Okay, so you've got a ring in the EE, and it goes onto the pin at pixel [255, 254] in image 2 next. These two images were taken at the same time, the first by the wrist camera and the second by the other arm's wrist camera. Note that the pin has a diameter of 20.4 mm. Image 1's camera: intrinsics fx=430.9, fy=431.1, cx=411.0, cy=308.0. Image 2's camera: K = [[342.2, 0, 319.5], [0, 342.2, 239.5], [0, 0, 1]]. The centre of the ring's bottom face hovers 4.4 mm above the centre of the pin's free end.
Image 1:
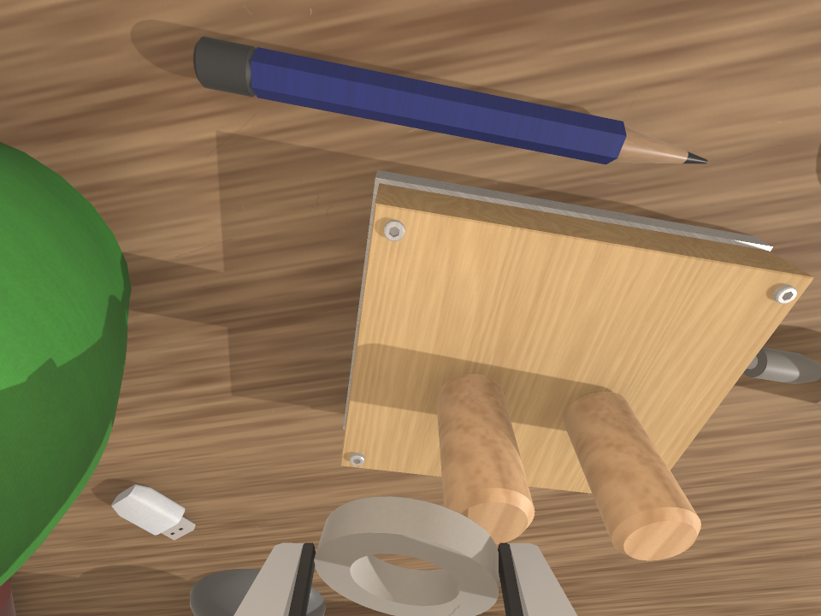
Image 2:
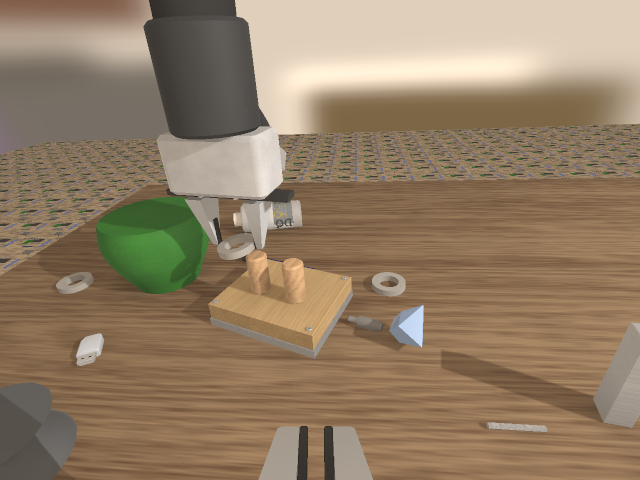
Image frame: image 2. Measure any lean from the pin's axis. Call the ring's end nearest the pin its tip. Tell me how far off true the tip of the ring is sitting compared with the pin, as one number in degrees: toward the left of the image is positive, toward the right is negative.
-10°

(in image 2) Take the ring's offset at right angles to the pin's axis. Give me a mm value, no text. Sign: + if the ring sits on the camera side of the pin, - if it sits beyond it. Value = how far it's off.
-9.0

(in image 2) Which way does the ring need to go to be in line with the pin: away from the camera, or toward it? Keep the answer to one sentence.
It needs to go toward the camera.

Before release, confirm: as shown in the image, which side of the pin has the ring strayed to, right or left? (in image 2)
Left

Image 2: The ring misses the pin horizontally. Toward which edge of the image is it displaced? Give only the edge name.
left
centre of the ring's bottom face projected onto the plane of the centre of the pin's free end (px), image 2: (238, 253)
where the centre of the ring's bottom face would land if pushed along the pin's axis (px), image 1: (409, 525)
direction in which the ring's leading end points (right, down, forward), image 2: [0.21, 0.85, 0.48]
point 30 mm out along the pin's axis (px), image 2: (251, 227)
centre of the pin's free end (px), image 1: (491, 524)
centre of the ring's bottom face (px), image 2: (238, 249)
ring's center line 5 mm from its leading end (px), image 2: (236, 244)
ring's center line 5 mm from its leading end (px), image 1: (405, 569)
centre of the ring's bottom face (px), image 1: (409, 545)
